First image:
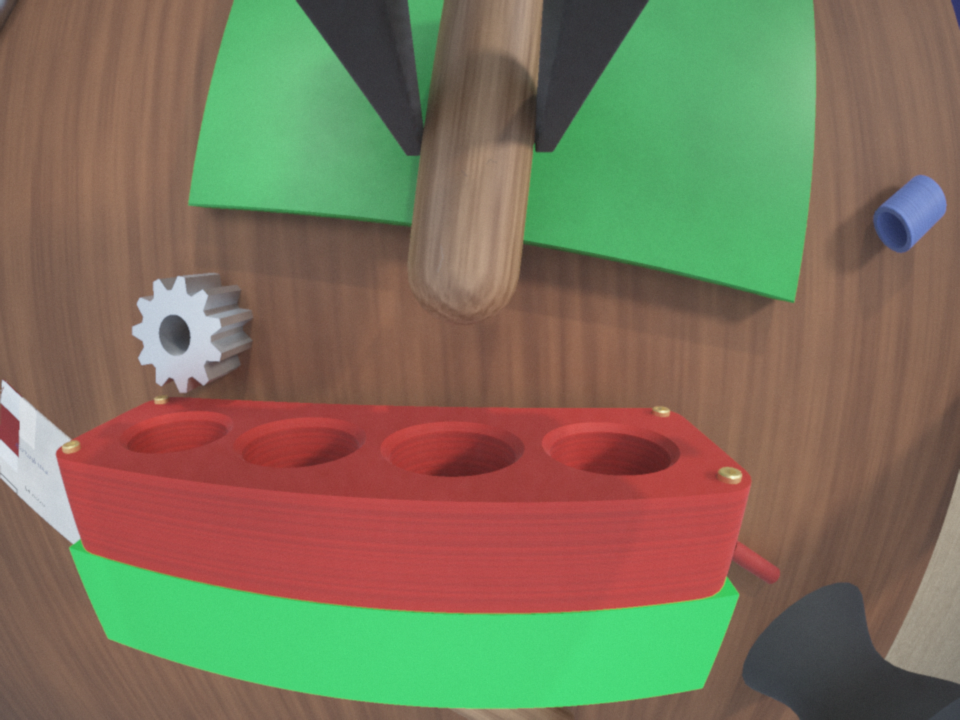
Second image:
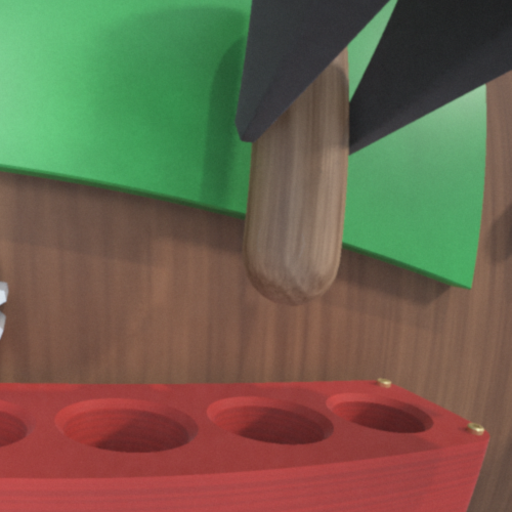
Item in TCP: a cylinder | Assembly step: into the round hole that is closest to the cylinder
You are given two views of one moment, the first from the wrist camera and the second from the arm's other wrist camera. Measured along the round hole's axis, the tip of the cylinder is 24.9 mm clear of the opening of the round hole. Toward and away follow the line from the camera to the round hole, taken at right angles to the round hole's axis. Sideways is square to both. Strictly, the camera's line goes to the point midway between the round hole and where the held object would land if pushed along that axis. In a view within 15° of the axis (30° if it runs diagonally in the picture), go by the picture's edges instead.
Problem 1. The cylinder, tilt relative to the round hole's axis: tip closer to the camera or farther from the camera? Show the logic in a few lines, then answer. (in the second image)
If it were straight, the cylinder would be seen about 84° from end-on
It's seen about 88° from end-on
Its tail end leans 88 - 84 = 4° farther from the camera, so its tip points closer to the camera
Answer: closer
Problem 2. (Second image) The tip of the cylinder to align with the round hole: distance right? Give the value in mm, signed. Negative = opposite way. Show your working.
Tip at [283, 304], round hole at [270, 417]
Gap along the axis ≈ 24.9 mm
Pushed straight in, it lands at [269, 414]
Its miss has a component of 1.7 px left
Scale that way ≈ 4.28 px/mm
Offset = 1.7 / 4.28 = 0.4 mm
Answer: 0.4
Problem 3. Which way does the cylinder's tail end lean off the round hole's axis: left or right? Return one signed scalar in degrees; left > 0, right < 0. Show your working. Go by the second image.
Tip at [283, 304]
30 mm back along its center line: [298, 167]
If it were straight, that would be at [289, 165]
The difference has a component of 9.3 px right
At about 4.47 px/mm, that's 9.3 / 4.47 = 2.1 mm
Its tail end leans asin(2.1 / 30) = 4° that way, so its tip points left
Answer: -4
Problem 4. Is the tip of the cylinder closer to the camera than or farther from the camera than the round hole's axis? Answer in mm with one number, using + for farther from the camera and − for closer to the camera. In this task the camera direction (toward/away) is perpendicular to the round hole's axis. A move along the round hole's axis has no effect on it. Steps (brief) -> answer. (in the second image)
The second image: tip at [283, 304], round hole at [270, 417]
The first image: tip at [457, 323], round hole at [452, 445]
Let g be the gap along the axis, d the offset away from the second image's camera, and s the offset to the right in the second image
s ≈ -0.4 mm
In the second image it looks 24.3 mm out along the axis: 0.95 g + 0.33 d = 24.3
In the first image it looks 1.0 mm across the axis (right is positive): 0.56 d + 0.83 s = 1.0
Solving: g = 24.8 mm, d = 2.4 mm
Answer: 2.4
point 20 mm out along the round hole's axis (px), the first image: [452, 350]
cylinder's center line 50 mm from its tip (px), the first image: [485, 82]
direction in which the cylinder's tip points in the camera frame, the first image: [-0.11, 0.98, 0.18]
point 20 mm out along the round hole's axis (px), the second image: [283, 328]
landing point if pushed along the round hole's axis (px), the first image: [457, 441]
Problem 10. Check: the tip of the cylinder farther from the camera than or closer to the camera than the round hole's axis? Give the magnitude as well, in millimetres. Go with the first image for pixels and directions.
farther, 2.2 mm
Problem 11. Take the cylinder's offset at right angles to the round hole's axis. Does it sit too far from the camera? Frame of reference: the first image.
Yes.
